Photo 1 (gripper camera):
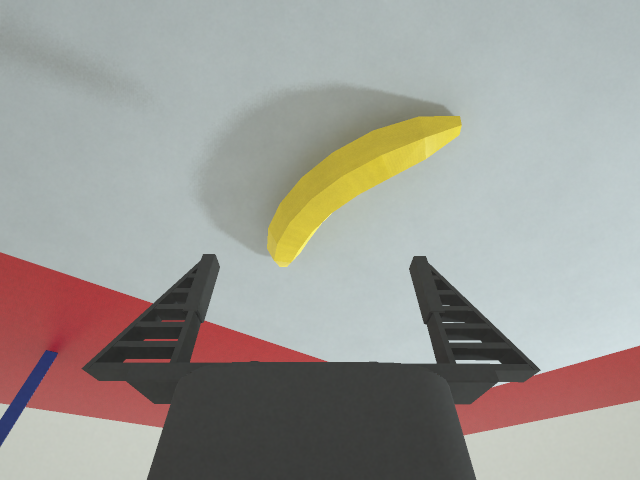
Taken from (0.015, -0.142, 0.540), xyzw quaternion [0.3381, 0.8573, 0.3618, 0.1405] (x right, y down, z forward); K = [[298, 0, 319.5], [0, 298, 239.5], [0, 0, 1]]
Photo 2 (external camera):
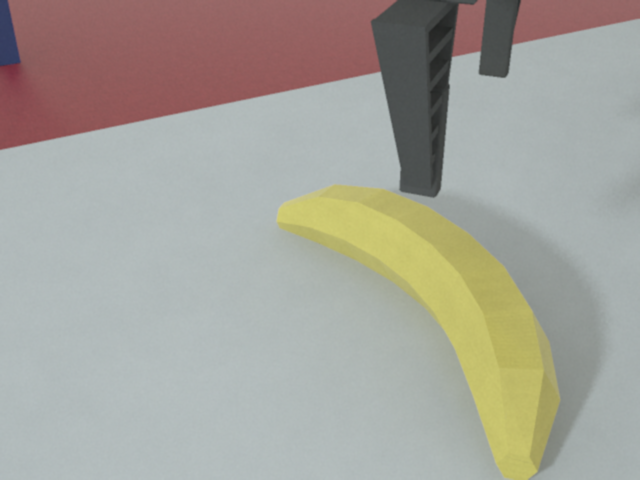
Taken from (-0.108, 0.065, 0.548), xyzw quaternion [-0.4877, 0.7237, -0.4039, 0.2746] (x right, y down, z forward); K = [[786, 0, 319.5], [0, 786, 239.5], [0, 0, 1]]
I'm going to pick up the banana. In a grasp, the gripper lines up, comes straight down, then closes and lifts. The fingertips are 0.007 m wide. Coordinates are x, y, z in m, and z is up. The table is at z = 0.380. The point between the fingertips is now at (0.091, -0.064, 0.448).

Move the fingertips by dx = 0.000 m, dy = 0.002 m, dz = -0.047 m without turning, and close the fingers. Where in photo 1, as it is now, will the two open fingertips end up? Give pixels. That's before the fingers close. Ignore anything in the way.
(239, 200) and (395, 202)

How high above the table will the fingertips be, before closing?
0.021 m

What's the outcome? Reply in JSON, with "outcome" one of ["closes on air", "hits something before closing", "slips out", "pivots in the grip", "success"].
{"outcome": "slips out"}
